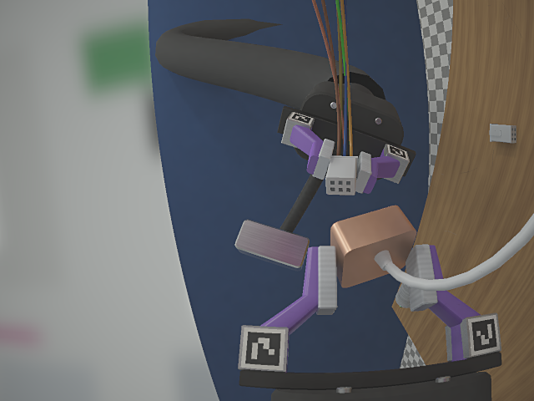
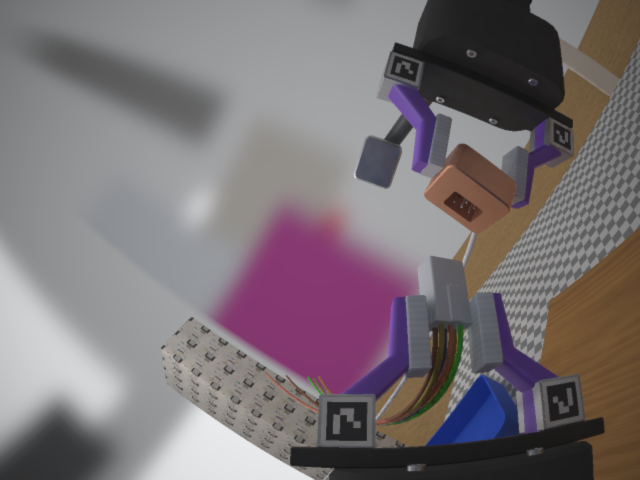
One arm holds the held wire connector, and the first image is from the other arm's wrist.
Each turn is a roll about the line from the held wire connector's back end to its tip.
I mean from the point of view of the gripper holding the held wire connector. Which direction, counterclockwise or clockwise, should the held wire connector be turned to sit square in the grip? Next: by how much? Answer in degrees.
Counterclockwise, 20°

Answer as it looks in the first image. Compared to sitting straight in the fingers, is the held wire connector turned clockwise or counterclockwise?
Counterclockwise

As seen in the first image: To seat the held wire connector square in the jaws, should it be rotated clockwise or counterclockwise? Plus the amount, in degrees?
Clockwise, 20°

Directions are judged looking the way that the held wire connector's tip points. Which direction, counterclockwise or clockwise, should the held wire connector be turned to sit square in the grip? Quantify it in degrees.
Counterclockwise, 20°
